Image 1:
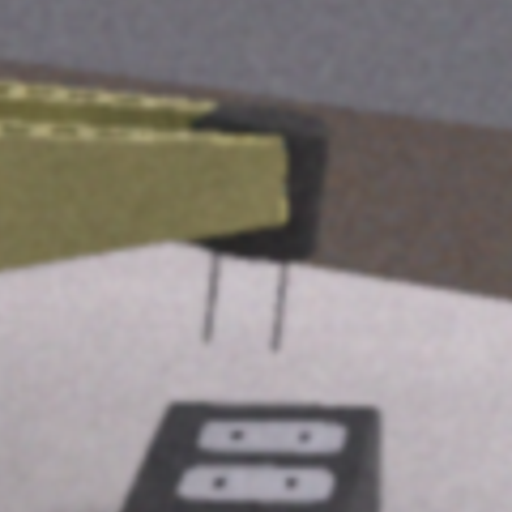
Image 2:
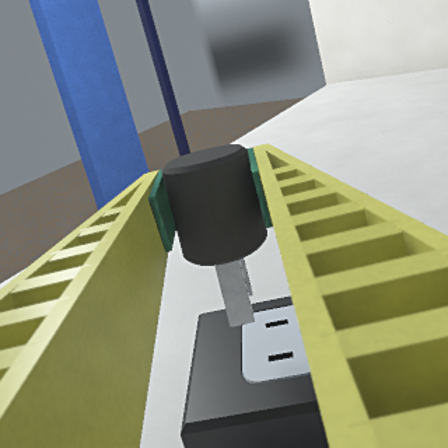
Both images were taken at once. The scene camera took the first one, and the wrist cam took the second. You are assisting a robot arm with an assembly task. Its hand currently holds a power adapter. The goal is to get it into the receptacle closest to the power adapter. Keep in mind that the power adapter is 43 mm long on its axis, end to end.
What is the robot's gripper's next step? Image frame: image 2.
Swing the power adapter's back end 7 deg toward the camera, pivoting on its tip. Roll it 3 deg clockwise, as seen from its back end. Move the power adapter 8 mm right and 5 mm away from the camera. Then guide it straight in.
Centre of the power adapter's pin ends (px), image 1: (241, 343)
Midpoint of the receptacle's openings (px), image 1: (270, 436)
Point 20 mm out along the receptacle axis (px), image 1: (270, 330)
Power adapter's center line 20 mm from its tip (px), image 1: (253, 238)
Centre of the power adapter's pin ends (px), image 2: (242, 309)
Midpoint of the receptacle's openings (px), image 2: (278, 339)
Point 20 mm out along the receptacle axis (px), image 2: (262, 277)
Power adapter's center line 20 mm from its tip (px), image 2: (224, 238)
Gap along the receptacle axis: 16 mm
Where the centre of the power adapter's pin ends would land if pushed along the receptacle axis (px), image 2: (256, 360)
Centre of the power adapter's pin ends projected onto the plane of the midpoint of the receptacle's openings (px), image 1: (241, 426)
